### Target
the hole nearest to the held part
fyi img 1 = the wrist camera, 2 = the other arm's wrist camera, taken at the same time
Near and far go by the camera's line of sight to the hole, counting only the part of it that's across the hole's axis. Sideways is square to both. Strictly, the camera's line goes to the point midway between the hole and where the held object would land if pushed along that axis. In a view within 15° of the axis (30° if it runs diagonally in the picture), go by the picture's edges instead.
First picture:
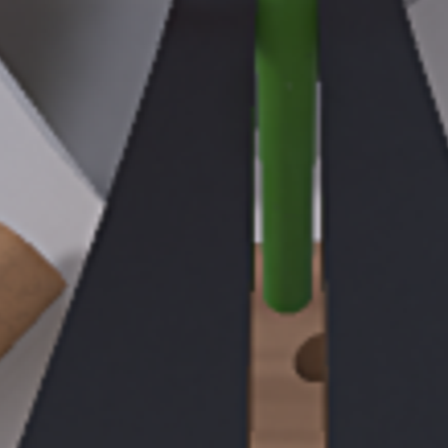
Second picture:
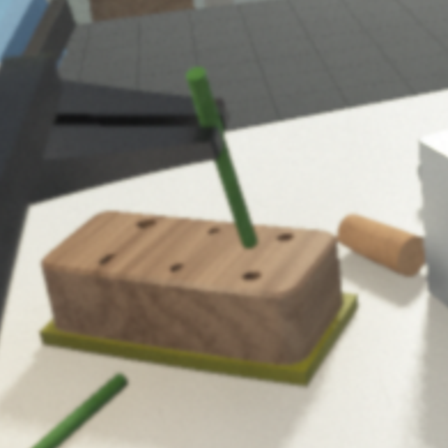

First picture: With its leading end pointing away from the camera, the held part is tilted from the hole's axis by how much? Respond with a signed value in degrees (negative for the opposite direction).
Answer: 11.6
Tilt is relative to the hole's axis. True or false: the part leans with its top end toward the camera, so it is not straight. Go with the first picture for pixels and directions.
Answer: True
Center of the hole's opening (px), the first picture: (319, 357)
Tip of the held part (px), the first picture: (287, 293)
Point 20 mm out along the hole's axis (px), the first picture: (256, 259)
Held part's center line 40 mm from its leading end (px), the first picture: (287, 49)
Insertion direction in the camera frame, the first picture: [0.35, 0.65, 0.67]
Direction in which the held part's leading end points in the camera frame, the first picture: [0.00, 0.67, 0.74]
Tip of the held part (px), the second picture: (250, 242)
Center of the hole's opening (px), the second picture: (251, 276)
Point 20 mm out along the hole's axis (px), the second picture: (243, 217)
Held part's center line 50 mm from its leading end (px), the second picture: (209, 117)
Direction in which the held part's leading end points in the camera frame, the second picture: [0.09, 0.76, 0.65]
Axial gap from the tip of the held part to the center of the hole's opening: 11.7 mm
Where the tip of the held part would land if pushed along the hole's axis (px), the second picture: (255, 276)
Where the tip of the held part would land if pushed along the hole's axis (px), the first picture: (323, 348)
